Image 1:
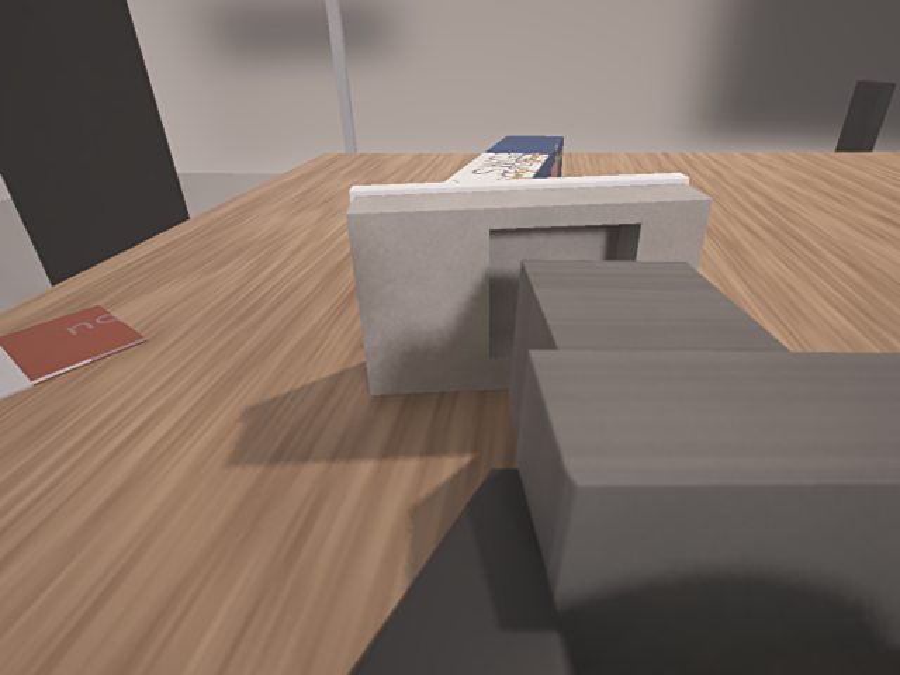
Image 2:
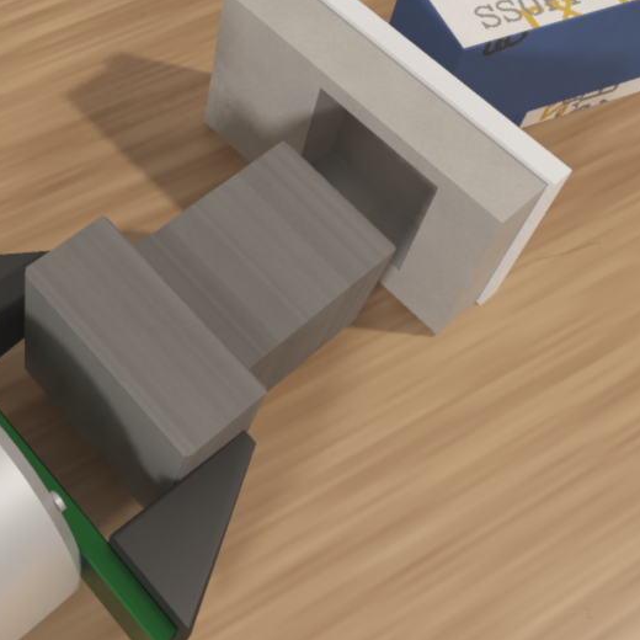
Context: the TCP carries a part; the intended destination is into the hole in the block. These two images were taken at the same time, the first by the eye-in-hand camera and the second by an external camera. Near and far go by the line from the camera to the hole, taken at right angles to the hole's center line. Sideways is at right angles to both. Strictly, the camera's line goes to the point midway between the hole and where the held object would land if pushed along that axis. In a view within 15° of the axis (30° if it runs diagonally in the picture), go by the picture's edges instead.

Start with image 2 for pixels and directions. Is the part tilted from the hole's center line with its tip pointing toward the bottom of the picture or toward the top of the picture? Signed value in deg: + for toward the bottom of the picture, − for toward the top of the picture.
0.0

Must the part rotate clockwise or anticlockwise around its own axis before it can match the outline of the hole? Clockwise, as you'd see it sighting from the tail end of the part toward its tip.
Anticlockwise

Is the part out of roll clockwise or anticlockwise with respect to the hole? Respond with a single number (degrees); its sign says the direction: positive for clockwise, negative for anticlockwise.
3.5
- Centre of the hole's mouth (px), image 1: [560, 295]
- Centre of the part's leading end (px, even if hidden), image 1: [590, 331]
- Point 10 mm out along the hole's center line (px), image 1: [568, 310]
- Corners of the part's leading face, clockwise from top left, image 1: [525, 262], [678, 264], [645, 390], [511, 390]
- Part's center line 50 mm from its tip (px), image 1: [662, 463]
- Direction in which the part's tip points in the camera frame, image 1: [-0.04, -0.48, 0.87]
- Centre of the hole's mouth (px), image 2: [361, 181]
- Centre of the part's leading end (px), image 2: [323, 230]
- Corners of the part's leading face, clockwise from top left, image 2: [288, 143], [394, 245], [356, 311], [262, 217]
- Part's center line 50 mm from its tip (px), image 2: [190, 333]
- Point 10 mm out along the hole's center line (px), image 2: [336, 200]
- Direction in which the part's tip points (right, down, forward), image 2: [0.75, -0.52, 0.40]
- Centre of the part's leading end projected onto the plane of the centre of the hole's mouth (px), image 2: [369, 194]
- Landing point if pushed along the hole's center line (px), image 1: [573, 300]
